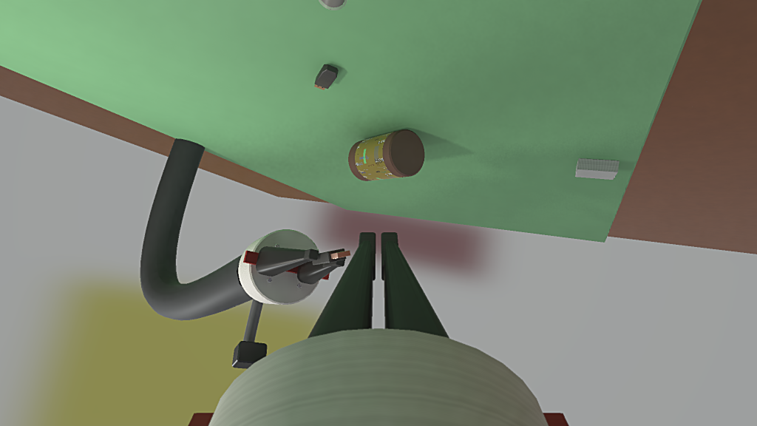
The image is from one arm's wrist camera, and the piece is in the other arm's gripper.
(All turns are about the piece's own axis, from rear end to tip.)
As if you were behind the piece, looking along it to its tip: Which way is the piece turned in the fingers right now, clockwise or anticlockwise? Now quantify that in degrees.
23° clockwise
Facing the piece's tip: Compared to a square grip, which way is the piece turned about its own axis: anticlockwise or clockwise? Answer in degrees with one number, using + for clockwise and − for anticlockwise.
-23
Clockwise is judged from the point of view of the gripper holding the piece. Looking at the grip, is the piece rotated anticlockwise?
no
